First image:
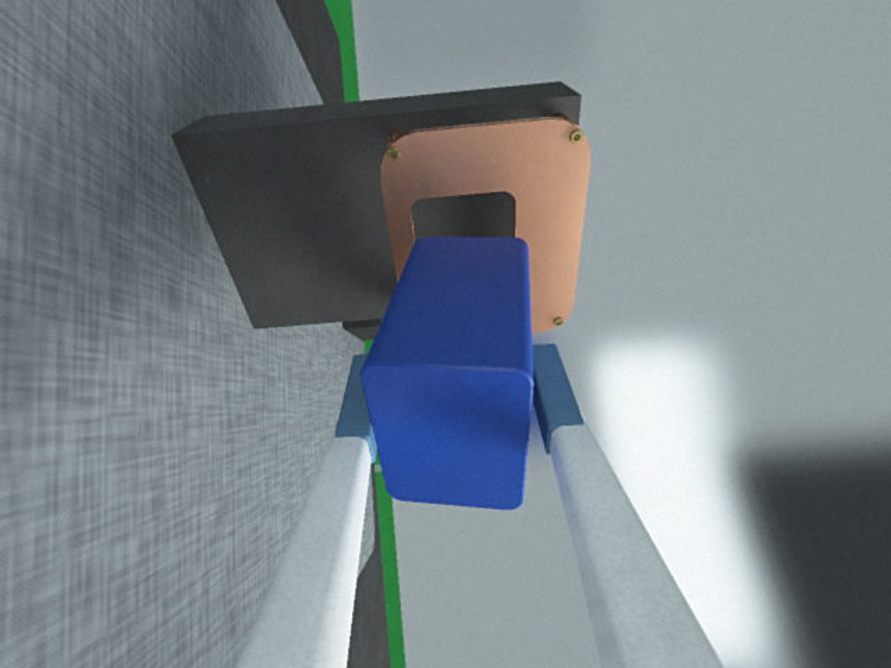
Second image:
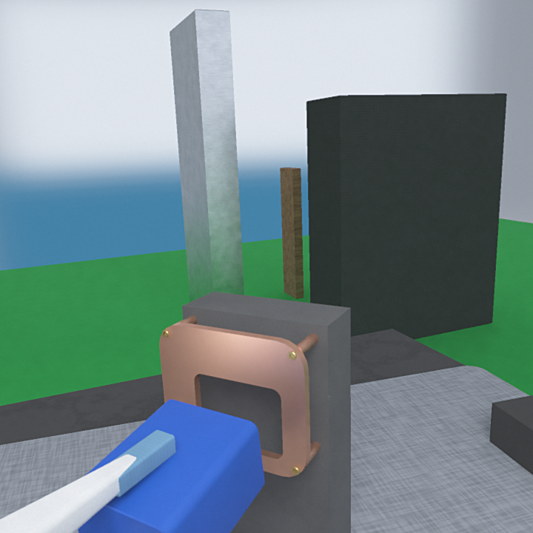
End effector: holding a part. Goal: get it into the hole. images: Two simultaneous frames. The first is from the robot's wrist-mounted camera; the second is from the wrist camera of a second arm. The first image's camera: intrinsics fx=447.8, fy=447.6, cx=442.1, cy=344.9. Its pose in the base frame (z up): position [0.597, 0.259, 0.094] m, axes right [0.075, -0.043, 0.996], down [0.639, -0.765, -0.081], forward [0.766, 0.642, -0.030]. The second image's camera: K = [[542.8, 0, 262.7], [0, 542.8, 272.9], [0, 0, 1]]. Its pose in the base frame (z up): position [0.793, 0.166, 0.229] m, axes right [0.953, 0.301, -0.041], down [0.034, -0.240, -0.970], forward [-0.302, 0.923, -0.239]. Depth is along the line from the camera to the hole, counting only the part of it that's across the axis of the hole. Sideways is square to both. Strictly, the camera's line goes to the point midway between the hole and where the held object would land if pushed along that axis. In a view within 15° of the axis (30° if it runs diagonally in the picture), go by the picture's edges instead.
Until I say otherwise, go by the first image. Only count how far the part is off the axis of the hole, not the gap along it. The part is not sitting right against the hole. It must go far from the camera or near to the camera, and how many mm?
Near to the camera, by 3.5 mm.
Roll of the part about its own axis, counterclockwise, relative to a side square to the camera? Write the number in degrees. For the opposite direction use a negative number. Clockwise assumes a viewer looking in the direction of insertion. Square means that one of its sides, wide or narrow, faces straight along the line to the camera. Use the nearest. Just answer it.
9
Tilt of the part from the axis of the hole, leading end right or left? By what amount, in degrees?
right, 9 degrees
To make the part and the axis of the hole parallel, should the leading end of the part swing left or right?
left
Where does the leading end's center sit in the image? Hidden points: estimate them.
(471, 304)
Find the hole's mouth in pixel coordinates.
(465, 260)
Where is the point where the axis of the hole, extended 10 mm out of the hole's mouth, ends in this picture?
(467, 273)
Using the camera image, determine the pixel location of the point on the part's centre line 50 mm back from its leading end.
(453, 415)
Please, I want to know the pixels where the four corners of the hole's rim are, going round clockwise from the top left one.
(408, 199), (516, 190), (513, 311), (424, 318)
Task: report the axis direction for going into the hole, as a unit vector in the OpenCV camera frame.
[-0.03, -0.62, 0.78]
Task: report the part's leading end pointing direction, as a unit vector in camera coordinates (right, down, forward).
[0.13, -0.62, 0.78]
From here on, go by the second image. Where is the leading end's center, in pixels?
(215, 441)
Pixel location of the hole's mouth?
(237, 415)
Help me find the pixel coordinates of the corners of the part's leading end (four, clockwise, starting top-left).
(167, 397), (257, 422), (265, 487), (179, 457)
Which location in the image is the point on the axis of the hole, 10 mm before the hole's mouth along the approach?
(225, 425)
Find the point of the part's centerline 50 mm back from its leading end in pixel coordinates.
(140, 525)
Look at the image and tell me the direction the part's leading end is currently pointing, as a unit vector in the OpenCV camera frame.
[0.49, -0.38, 0.79]
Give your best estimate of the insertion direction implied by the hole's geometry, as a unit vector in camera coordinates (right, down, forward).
[0.49, -0.23, 0.84]
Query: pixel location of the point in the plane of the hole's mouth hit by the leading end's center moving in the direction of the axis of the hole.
(243, 417)
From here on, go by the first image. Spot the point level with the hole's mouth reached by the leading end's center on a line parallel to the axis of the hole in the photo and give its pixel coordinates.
(466, 268)
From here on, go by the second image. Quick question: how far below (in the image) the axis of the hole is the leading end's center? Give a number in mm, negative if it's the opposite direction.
2.5
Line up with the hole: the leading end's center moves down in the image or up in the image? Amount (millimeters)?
up, 2.5 mm
